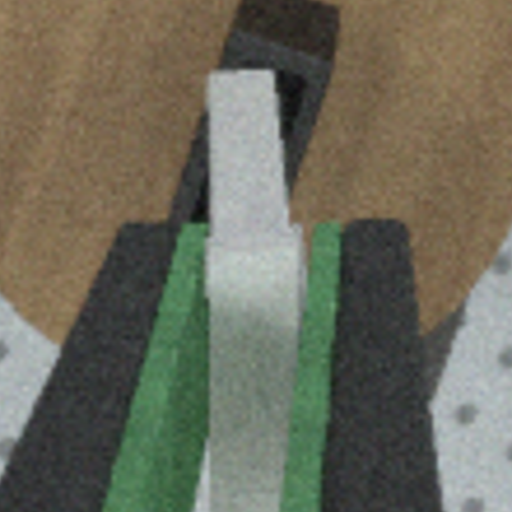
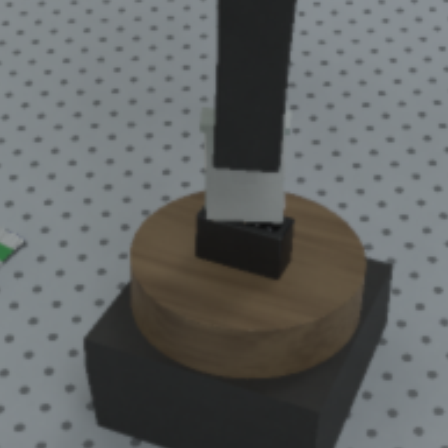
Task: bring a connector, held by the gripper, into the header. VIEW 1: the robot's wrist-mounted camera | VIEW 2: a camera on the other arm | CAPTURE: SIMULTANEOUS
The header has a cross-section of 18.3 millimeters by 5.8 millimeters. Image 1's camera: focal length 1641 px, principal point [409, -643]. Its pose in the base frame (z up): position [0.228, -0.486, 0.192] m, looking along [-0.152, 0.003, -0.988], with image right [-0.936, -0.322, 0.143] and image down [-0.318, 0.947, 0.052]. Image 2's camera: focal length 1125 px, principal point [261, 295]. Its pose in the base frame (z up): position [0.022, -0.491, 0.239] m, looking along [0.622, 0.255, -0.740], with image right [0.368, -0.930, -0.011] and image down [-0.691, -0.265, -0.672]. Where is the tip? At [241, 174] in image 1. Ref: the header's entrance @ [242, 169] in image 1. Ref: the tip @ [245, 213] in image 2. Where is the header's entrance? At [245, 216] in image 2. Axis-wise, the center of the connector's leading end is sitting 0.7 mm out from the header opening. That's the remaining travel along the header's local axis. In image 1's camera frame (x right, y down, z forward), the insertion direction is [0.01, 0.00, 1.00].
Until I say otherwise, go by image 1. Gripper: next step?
Tilt the connector's tail end 8° to the left, pivoting on its tip. Turn it 19° clockwise, as seen from its tail end. Then guide it straight in.
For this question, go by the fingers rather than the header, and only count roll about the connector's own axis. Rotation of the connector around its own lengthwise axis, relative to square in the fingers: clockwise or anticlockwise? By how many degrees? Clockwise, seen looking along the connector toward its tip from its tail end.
0°
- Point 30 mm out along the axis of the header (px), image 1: [192, 391]
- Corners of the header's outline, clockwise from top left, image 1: [245, 56], [309, 78], [240, 281], [176, 259]
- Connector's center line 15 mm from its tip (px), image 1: [247, 277]
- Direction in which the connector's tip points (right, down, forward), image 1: [-0.13, -0.03, 0.99]
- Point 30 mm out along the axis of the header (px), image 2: [250, 103]
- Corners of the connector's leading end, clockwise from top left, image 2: [207, 204], [283, 207], [283, 223], [206, 220]
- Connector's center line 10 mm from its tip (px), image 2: [245, 181]
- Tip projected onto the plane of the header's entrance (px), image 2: [245, 216]
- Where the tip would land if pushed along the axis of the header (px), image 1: [242, 169]
